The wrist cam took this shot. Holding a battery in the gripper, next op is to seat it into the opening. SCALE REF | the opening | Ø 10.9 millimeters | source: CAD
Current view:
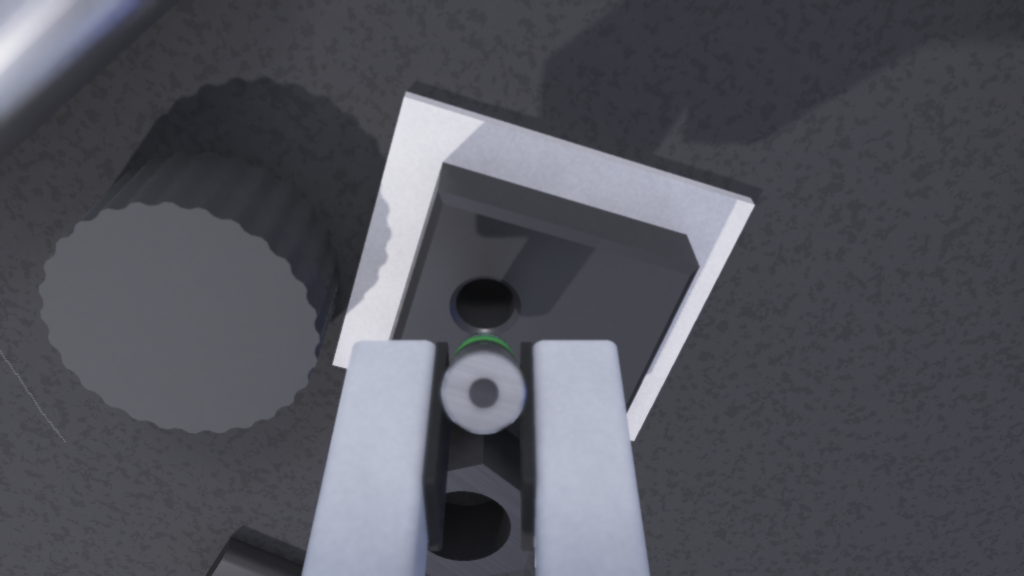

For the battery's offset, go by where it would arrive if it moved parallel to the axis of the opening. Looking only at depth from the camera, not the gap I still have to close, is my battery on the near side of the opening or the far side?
It's on the far side.

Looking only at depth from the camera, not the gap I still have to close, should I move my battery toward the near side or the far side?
Toward the near side.

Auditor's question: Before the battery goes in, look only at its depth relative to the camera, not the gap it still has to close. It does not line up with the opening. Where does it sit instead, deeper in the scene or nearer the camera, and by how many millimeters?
Deeper in the scene, 5.1 mm

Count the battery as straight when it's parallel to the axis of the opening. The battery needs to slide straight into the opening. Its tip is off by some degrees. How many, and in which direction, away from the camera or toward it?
30 degrees, away from the camera.

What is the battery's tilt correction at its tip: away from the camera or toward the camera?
The tip needs 30° toward the camera.

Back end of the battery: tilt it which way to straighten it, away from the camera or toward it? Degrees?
Away from the camera, 30°
